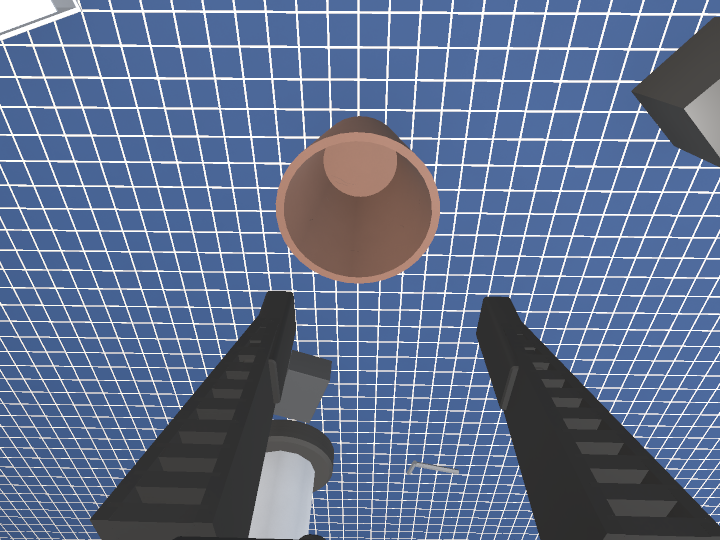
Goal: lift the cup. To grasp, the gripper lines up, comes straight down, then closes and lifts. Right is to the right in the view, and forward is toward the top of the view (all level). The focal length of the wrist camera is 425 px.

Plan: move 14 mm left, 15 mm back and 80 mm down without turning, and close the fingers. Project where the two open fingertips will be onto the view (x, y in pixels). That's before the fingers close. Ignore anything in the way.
[293, 244] and [417, 247]

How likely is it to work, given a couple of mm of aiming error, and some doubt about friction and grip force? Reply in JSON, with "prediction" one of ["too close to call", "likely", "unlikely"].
{"prediction": "unlikely"}
